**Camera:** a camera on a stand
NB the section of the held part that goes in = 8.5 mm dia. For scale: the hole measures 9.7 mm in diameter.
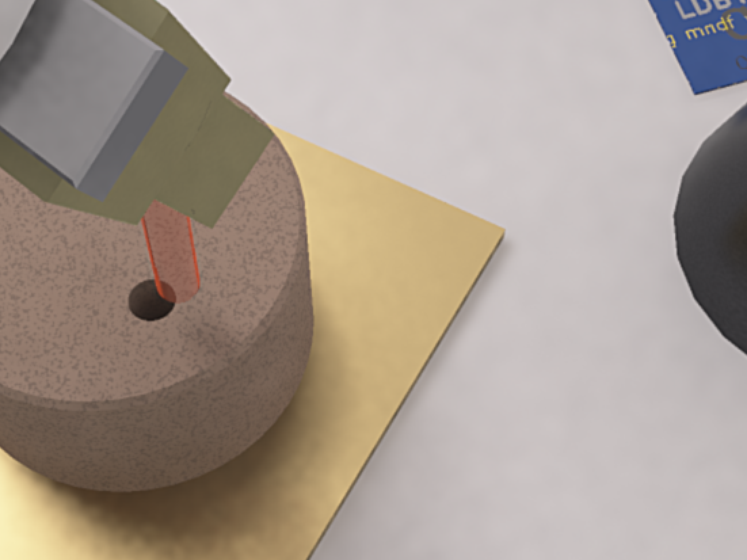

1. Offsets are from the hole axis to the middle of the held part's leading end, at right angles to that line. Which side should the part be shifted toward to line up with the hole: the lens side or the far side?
the far side
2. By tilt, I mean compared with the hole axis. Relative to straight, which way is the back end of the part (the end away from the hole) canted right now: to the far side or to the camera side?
Camera side
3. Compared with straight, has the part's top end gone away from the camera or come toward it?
Toward
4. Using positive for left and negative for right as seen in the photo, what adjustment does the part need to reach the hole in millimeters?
+5.8 mm
